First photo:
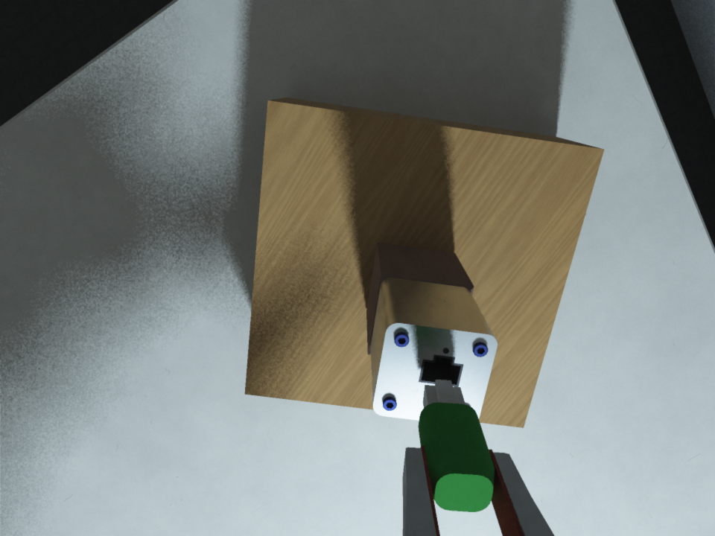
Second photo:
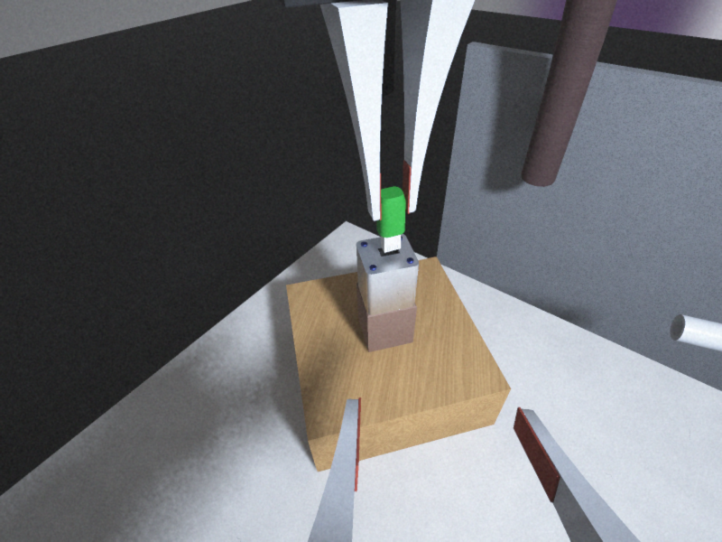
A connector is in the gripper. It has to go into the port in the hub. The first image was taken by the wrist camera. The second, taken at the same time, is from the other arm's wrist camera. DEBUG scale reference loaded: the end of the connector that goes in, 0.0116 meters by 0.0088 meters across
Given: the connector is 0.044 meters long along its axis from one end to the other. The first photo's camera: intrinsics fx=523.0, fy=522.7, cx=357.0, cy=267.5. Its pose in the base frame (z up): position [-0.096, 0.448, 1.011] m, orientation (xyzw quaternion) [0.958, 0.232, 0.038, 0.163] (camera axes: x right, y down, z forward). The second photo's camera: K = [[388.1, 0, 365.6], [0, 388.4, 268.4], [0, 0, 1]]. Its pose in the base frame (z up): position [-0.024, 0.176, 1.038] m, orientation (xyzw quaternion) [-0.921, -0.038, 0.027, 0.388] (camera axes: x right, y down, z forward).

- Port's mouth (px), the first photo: (440, 373)
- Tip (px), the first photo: (441, 394)
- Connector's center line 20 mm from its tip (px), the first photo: (449, 432)
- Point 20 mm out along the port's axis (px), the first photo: (450, 408)
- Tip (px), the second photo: (390, 247)
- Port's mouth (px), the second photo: (388, 250)
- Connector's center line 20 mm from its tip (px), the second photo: (390, 224)
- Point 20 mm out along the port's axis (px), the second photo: (389, 228)
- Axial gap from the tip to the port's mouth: 6.4 mm
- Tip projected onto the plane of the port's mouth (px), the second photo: (390, 254)
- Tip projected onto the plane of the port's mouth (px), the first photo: (438, 383)
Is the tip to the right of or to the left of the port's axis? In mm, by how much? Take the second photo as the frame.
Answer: 1.2 mm right
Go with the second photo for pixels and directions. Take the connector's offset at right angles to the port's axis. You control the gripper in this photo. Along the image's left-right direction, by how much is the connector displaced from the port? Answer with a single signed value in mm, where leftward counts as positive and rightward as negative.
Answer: -1.2 mm
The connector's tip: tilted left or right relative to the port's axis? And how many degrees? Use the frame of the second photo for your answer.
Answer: 1° right
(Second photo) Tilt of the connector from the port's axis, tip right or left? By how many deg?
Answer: 1° right
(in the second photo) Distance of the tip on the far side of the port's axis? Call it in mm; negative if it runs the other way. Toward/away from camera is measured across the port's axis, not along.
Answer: -3.9
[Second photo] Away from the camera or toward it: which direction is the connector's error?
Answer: Toward the camera.
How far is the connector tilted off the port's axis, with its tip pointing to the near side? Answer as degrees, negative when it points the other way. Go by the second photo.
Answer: 0
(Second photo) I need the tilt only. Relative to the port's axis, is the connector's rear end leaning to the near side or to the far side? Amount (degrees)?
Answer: 0°
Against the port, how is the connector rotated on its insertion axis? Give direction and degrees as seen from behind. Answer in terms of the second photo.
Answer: Anticlockwise 4°
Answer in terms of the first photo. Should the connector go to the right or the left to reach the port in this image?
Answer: The right
